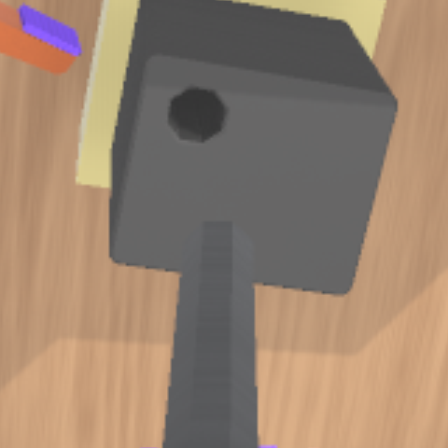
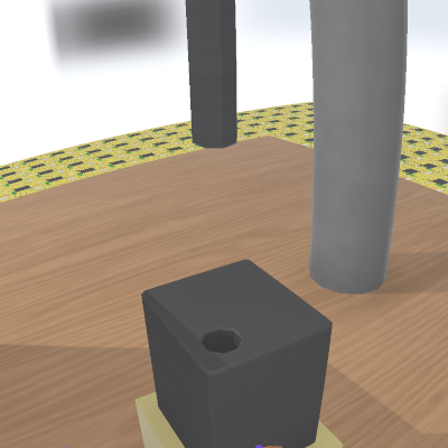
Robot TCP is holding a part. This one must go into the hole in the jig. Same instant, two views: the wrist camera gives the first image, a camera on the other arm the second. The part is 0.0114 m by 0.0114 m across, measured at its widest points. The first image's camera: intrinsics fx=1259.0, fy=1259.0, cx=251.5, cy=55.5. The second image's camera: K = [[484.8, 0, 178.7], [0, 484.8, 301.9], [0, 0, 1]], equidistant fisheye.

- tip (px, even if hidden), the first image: (218, 252)
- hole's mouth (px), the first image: (196, 116)
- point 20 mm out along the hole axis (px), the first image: (202, 150)
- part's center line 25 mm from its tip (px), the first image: (215, 322)
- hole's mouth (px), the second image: (221, 339)
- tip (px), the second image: (215, 142)
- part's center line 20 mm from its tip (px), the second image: (213, 67)
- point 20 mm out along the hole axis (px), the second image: (219, 286)
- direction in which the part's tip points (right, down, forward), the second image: [0.05, 0.79, 0.62]
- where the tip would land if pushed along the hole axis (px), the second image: (224, 338)
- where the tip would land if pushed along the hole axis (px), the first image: (195, 120)
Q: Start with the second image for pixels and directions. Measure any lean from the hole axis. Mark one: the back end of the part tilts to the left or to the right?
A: right
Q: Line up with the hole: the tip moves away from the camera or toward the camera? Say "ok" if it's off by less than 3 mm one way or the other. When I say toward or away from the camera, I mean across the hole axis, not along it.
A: ok
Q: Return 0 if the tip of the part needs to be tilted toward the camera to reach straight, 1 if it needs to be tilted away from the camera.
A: 0
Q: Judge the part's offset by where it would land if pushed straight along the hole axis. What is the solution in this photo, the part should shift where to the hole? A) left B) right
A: A
